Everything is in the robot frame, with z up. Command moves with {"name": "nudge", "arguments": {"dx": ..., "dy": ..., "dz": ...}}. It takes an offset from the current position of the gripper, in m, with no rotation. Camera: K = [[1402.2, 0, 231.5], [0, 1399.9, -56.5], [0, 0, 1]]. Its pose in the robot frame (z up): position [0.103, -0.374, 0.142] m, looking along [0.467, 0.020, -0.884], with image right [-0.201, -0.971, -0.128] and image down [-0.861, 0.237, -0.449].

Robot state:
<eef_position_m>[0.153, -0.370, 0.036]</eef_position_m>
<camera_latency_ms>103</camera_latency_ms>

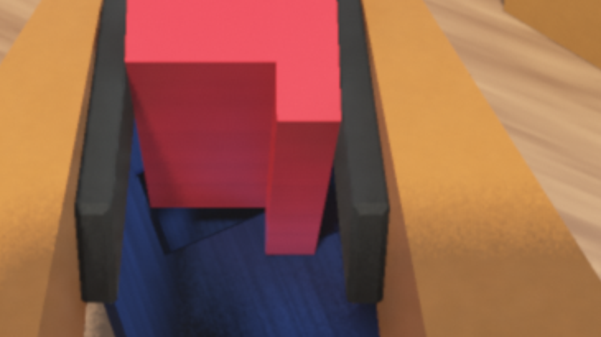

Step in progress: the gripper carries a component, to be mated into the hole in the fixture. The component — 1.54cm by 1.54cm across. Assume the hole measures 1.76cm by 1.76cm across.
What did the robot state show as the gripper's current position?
[0.153, -0.370, 0.036]
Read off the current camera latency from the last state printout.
103 ms
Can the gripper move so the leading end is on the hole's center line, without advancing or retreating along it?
{"name": "nudge", "arguments": {"dx": 0.000, "dy": 0.000, "dz": 0.000}}
